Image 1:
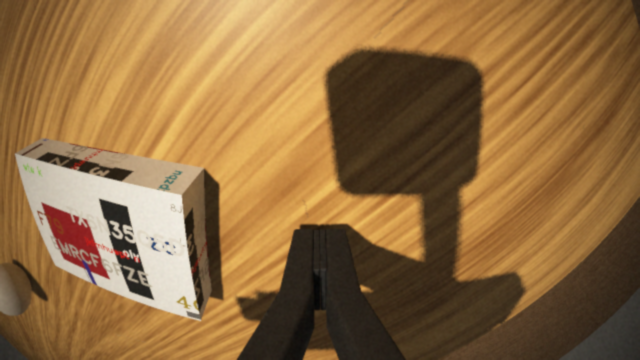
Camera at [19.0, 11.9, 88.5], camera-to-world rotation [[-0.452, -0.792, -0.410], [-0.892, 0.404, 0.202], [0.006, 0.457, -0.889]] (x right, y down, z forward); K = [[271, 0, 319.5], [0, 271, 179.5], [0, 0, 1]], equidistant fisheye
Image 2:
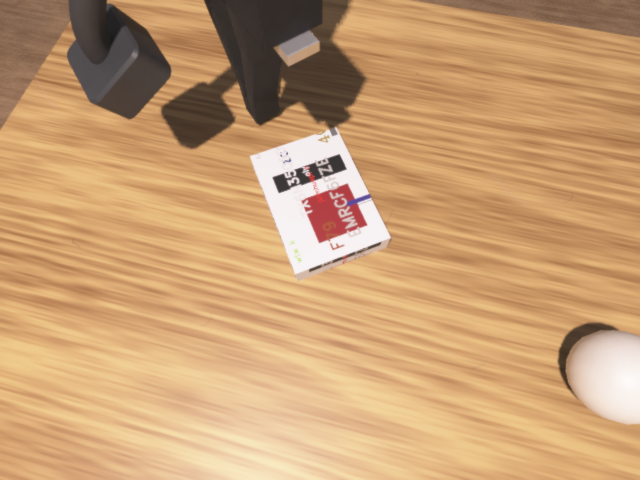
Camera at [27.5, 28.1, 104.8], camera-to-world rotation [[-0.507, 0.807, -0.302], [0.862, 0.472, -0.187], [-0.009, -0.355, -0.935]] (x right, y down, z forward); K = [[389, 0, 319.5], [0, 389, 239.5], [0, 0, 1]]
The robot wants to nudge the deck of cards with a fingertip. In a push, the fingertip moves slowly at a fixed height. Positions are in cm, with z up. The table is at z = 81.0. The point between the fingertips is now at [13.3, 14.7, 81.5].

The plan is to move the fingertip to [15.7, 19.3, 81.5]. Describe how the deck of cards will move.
It slides along with almost no turn.

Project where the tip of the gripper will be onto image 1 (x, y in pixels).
[179, 244]

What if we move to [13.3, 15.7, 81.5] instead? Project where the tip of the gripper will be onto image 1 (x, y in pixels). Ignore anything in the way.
[293, 261]

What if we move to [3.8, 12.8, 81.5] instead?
[425, 343]

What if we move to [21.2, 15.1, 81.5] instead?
[171, 43]

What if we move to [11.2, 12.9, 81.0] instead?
[383, 261]

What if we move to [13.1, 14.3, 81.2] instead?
[332, 245]
